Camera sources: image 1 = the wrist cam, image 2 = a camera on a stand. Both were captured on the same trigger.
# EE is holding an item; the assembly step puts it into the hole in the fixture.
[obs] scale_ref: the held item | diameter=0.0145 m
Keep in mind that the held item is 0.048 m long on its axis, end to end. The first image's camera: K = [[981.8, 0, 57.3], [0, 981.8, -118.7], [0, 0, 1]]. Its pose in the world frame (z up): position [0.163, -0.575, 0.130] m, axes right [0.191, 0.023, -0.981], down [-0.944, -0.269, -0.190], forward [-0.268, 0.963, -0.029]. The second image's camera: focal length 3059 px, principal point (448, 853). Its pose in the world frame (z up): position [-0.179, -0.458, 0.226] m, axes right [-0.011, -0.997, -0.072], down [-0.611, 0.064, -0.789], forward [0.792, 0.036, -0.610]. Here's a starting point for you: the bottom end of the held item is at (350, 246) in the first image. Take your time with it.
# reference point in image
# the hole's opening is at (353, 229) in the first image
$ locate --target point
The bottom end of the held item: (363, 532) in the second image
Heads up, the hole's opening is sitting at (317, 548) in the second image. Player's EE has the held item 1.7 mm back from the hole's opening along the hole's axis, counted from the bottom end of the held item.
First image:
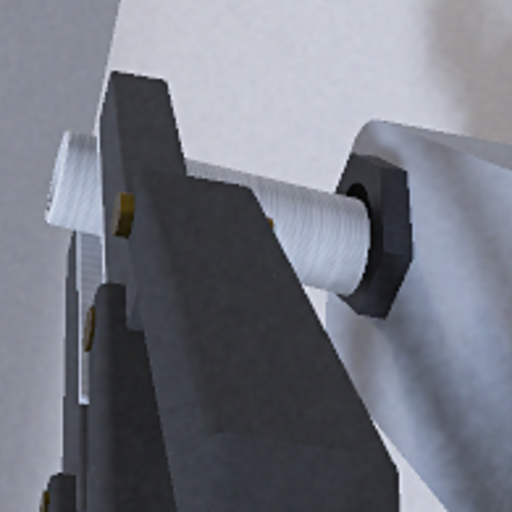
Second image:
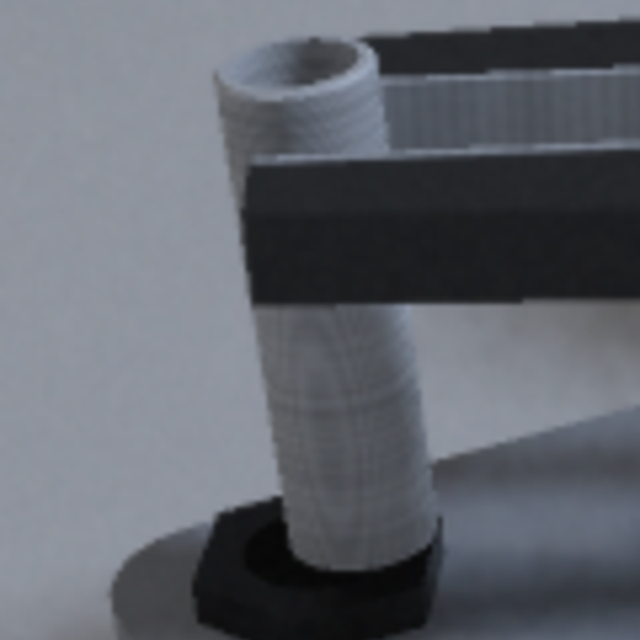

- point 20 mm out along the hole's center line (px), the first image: (232, 206)
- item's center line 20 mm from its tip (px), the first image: (227, 216)
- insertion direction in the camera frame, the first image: [0.98, 0.19, 0.03]
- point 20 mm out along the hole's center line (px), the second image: (296, 367)
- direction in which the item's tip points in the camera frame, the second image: [0.11, 0.81, 0.58]
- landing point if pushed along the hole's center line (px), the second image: (365, 546)
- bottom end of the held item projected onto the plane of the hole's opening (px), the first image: (361, 248)

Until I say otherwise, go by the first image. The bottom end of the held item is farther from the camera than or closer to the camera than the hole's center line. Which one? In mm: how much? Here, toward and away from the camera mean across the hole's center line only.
4 mm closer

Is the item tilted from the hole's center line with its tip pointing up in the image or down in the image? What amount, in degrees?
3.0 deg down

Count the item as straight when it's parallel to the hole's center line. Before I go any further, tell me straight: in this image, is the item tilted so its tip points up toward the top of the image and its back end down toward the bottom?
No

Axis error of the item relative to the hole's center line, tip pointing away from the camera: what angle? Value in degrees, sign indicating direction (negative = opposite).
-0.8

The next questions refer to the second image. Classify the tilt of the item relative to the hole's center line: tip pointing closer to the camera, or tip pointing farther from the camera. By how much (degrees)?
2.3 deg closer

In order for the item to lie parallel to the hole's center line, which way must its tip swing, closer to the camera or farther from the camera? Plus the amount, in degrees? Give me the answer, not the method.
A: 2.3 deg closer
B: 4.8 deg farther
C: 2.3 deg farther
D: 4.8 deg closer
C
